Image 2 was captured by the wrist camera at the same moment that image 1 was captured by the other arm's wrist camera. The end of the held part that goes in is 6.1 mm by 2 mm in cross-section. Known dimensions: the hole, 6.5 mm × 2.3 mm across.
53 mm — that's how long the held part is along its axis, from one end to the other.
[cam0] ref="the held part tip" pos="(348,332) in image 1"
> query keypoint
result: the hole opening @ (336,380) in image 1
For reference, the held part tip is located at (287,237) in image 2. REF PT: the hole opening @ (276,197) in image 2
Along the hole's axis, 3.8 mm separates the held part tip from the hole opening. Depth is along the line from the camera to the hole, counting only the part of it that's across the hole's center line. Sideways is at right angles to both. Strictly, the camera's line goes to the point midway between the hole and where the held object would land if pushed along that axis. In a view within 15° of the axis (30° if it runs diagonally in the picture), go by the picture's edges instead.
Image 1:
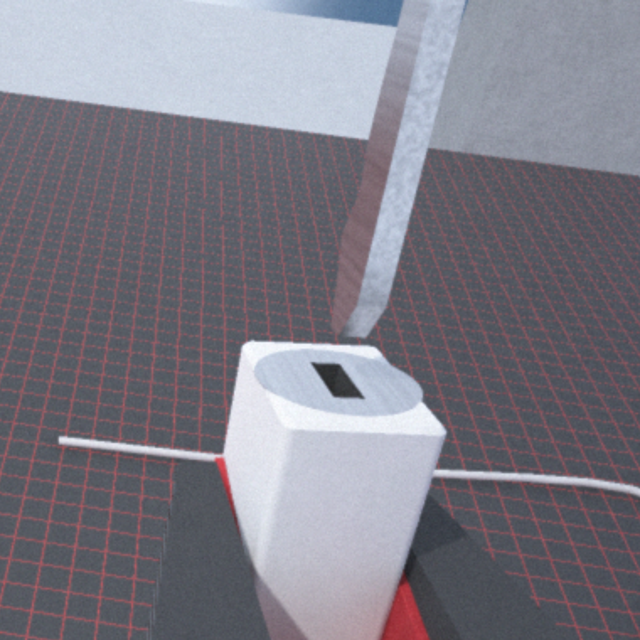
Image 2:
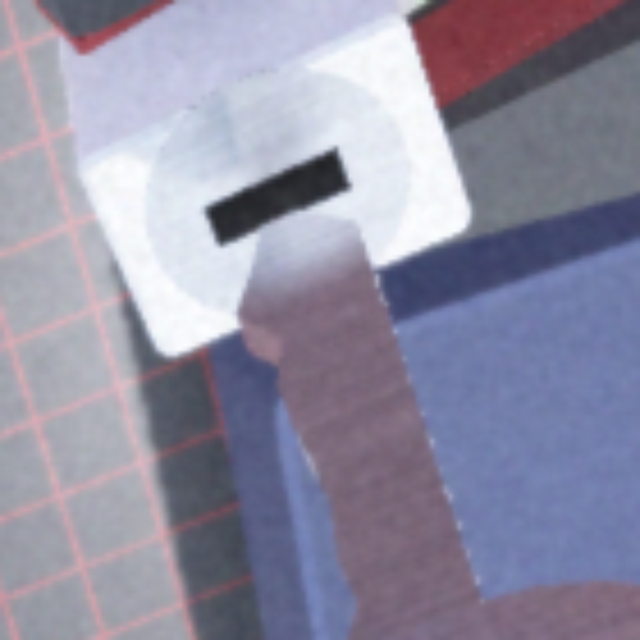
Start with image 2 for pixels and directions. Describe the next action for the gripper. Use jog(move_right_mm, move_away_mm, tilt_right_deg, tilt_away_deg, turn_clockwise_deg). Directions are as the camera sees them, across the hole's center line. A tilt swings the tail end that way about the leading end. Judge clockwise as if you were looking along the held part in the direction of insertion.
jog(0.0, 0.0, 0, 0, 0)
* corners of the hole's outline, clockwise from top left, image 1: (309,362), (339,364), (365,399), (333,398)
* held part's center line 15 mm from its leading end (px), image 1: (401,107)
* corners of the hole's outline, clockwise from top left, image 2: (201,206), (336,145), (352,188), (218,248)
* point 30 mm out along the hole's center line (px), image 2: (382,574)
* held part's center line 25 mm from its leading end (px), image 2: (377,554)
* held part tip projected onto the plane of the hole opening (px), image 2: (276,198)
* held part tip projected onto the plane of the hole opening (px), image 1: (336,380)
